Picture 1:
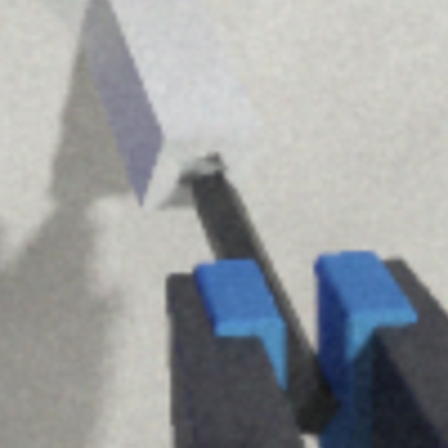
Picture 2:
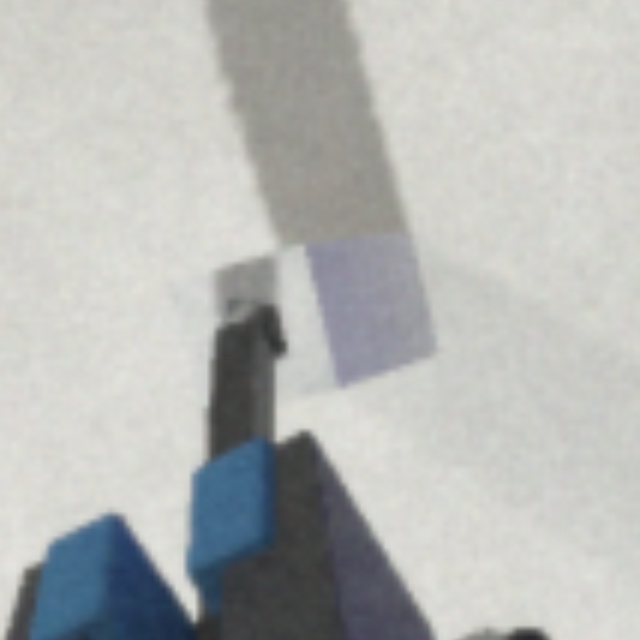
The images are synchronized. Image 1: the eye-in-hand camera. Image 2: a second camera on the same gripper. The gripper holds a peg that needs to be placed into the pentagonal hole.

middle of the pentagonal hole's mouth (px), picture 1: [202, 173]
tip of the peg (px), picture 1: [212, 190]
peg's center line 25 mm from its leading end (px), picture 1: [241, 258]
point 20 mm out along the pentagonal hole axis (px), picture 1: [242, 270]
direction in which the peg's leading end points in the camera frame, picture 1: [-0.03, -0.24, 0.97]
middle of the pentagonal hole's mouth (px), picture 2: [252, 335]
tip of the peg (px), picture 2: [239, 347]
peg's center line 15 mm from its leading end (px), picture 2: [238, 408]
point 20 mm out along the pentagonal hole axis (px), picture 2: [184, 352]
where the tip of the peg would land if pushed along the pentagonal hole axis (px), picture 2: [254, 343]
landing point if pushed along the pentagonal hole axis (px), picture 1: [203, 169]
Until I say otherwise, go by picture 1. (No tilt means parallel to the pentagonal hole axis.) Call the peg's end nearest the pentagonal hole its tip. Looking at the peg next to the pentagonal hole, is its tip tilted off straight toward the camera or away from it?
Its tip is tilted off away from the camera.
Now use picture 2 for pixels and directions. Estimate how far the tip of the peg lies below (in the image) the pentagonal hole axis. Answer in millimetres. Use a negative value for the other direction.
0.9
